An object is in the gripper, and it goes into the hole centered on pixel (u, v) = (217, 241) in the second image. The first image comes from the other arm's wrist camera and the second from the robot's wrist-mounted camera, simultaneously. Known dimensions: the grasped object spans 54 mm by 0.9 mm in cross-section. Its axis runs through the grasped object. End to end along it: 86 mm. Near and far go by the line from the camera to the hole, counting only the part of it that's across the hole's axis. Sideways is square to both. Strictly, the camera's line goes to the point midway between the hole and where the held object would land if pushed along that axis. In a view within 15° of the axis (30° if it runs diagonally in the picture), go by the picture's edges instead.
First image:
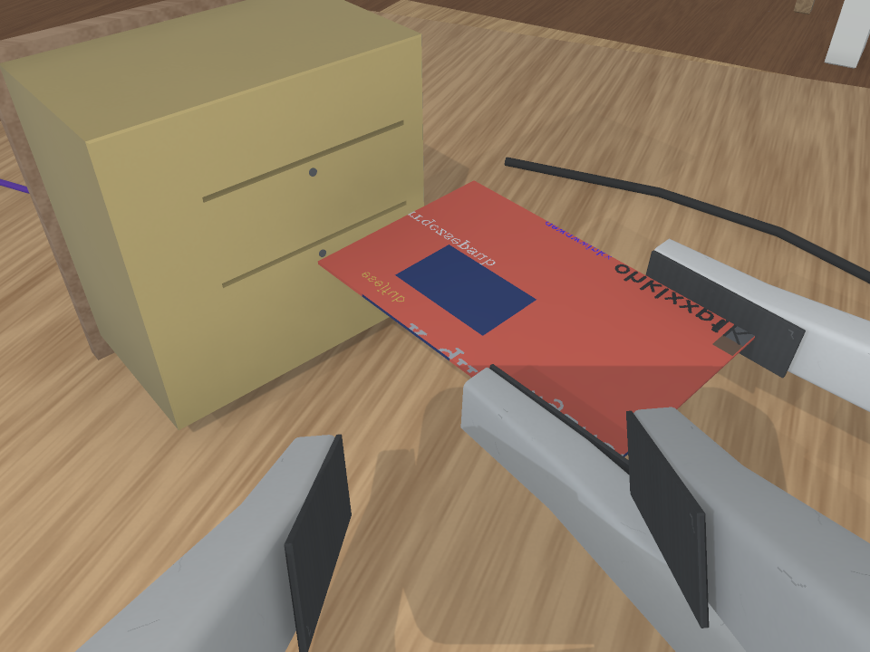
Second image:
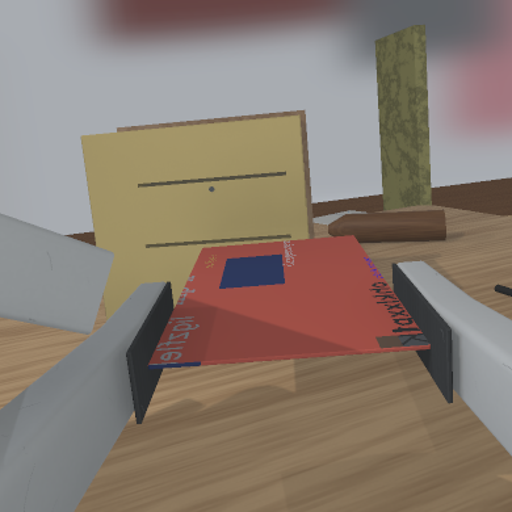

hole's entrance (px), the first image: [320, 241]
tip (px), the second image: [277, 242]
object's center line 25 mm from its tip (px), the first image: [469, 262]
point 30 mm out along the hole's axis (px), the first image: [396, 299]
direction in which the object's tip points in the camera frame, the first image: [-0.69, -0.50, 0.52]
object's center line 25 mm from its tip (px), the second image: [279, 263]
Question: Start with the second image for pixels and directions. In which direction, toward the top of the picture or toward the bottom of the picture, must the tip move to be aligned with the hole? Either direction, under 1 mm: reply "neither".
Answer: neither
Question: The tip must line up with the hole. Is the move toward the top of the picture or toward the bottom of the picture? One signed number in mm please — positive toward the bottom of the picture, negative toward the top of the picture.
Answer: 0.8
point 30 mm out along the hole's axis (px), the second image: [202, 262]
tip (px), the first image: [400, 219]
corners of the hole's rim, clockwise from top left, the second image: [147, 244], [288, 234], [288, 238], [148, 247]
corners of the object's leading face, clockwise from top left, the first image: [321, 258], [469, 181], [469, 184], [322, 261]
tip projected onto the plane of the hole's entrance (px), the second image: [277, 240]
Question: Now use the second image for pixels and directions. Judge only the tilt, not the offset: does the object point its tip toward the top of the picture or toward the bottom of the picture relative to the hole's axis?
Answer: up
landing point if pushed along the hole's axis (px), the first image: [391, 213]
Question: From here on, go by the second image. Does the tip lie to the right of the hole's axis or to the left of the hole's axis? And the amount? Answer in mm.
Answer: 22.3 mm right
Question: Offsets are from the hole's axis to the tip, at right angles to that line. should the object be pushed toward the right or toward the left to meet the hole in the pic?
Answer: toward the left
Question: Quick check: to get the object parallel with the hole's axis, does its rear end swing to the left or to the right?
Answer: left
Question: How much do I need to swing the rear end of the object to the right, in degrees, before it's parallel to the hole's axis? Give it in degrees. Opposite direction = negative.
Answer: -3
